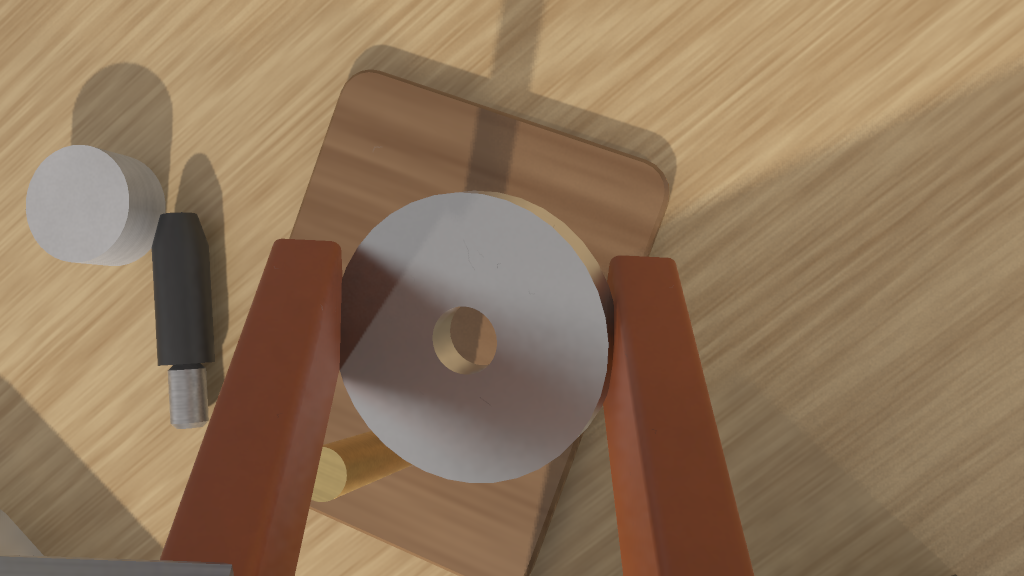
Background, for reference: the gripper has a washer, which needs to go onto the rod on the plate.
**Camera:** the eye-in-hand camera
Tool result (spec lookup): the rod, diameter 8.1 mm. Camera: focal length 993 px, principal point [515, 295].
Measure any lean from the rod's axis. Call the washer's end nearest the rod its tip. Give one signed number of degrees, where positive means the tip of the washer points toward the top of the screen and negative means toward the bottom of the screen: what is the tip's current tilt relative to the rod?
8

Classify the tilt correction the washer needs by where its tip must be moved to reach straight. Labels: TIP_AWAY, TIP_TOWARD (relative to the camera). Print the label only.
TIP_AWAY

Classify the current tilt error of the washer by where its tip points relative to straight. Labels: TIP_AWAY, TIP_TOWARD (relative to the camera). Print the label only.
TIP_TOWARD

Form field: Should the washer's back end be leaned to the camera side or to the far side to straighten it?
The back end should be leaned 9° to the camera side.

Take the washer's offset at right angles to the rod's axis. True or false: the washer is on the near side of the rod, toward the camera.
True

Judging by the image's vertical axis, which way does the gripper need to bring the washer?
Down
